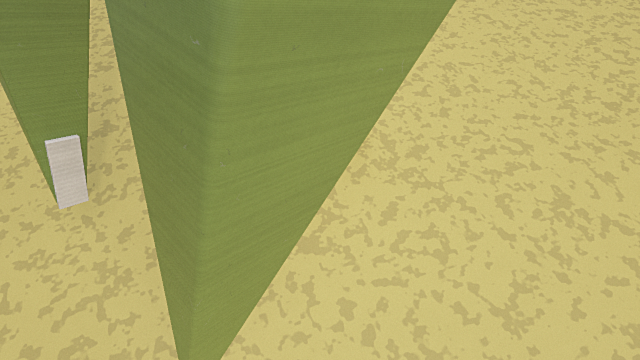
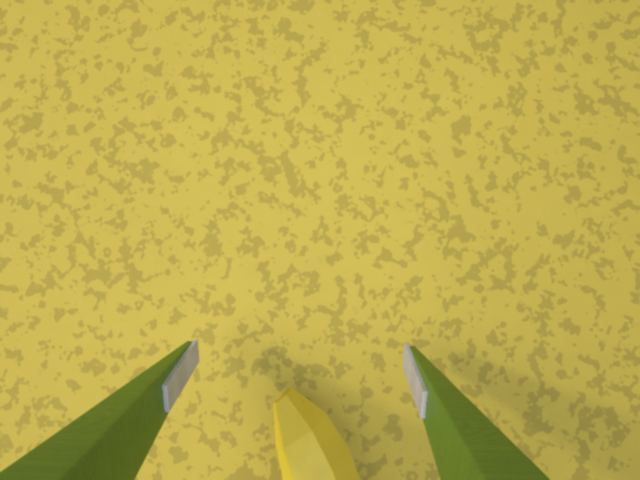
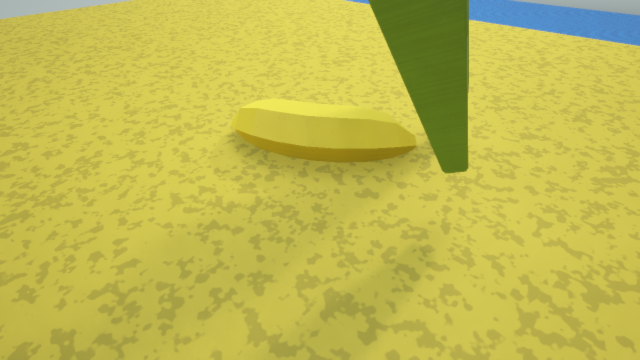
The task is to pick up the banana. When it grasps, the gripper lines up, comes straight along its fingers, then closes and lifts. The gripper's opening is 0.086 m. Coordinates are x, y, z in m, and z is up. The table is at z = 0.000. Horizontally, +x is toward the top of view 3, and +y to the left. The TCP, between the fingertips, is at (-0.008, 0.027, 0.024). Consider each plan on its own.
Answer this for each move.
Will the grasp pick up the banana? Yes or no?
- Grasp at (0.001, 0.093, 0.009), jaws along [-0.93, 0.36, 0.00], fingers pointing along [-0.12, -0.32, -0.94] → Yes
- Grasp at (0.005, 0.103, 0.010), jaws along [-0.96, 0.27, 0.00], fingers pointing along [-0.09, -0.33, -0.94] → Yes
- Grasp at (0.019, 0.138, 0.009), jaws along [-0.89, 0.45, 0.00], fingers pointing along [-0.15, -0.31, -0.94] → Yes
